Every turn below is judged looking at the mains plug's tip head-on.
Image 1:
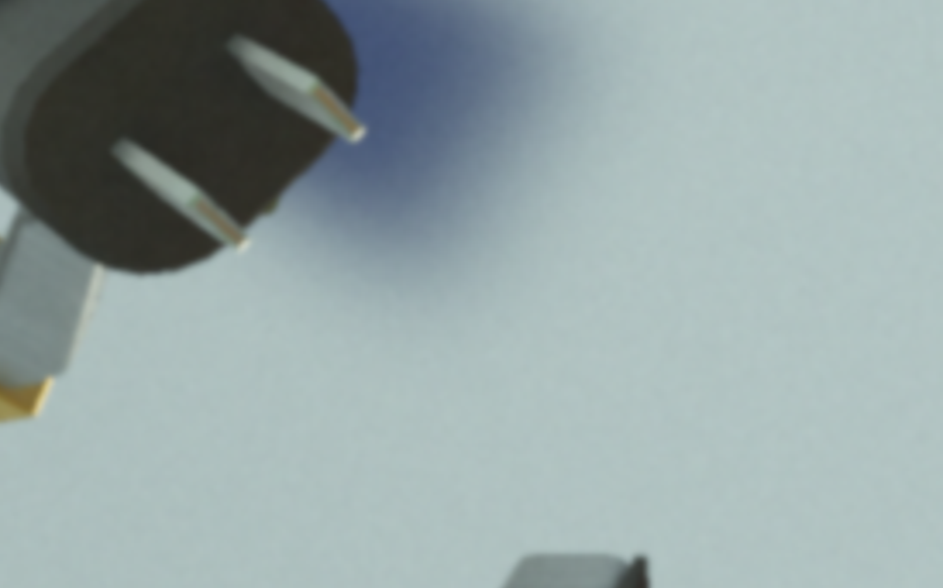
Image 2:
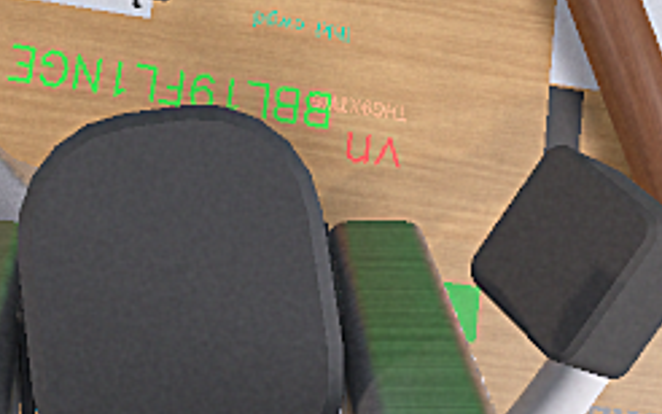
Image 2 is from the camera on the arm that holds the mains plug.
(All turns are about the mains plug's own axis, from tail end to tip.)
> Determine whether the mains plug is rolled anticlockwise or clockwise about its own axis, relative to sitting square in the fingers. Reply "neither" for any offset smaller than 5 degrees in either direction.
clockwise
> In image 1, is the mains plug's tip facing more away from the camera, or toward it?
toward
